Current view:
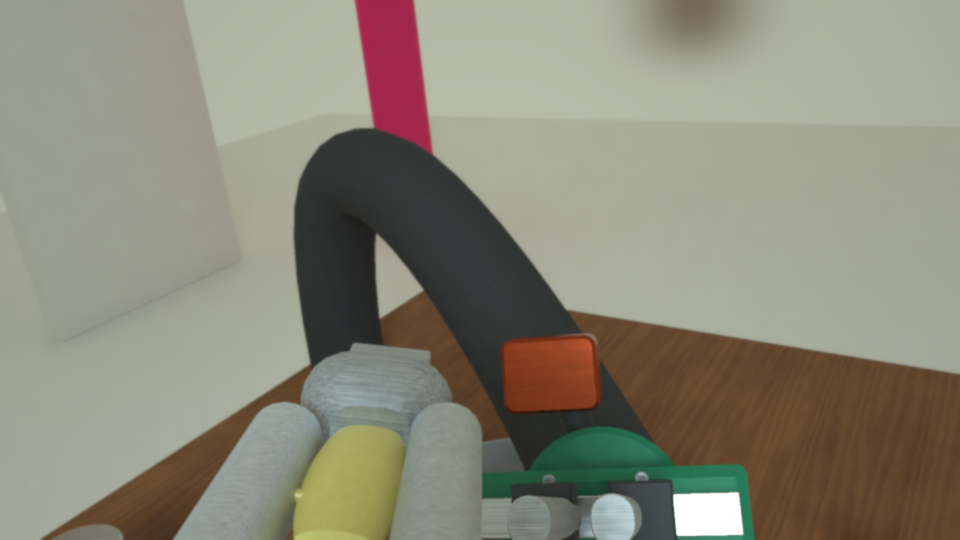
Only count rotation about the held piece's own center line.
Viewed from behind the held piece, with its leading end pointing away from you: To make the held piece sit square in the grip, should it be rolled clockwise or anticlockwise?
anticlockwise
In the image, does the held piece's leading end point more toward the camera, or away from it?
away
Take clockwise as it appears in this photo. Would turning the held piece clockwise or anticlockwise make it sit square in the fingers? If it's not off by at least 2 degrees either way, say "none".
anticlockwise
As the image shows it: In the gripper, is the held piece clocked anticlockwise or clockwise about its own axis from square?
clockwise
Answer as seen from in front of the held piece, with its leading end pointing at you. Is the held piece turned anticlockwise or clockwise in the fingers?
anticlockwise
